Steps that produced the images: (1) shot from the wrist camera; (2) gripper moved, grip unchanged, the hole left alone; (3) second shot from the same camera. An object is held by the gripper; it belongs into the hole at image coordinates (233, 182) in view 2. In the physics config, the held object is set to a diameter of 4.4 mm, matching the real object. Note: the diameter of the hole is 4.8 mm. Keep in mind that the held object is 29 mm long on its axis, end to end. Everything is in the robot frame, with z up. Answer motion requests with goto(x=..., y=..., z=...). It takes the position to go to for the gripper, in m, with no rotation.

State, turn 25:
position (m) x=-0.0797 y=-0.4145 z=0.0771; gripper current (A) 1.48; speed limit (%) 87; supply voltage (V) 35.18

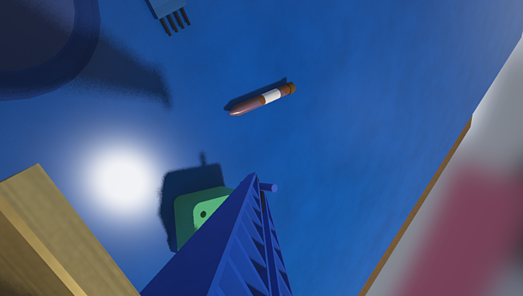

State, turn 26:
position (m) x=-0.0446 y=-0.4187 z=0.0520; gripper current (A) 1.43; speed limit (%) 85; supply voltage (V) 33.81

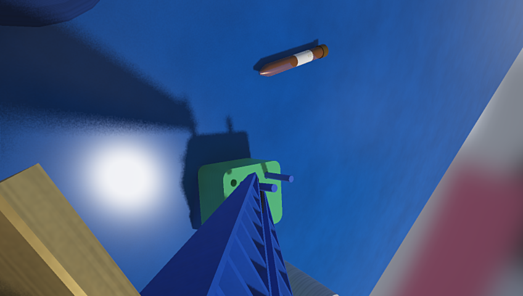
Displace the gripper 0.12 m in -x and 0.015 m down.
goto(x=-0.1646, y=-0.4187, z=0.0370)
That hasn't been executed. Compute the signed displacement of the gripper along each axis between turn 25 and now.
x=0.0351 y=-0.0042 z=-0.0251
